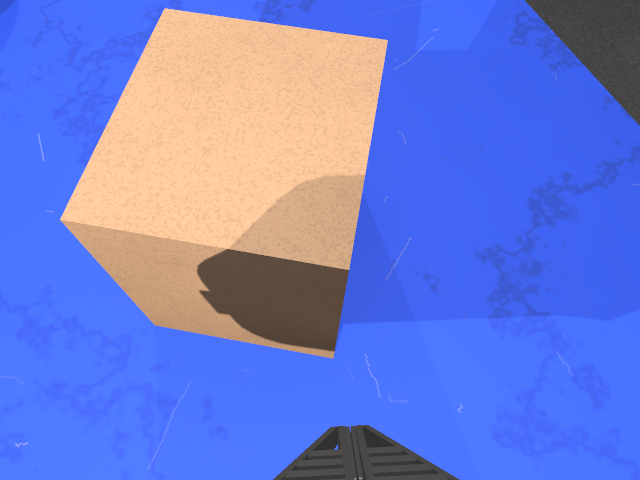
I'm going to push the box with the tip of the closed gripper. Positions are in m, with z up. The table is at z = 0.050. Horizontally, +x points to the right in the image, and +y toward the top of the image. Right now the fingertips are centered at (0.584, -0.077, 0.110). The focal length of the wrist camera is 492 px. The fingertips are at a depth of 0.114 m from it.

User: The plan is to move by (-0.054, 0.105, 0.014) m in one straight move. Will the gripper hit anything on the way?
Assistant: Yes
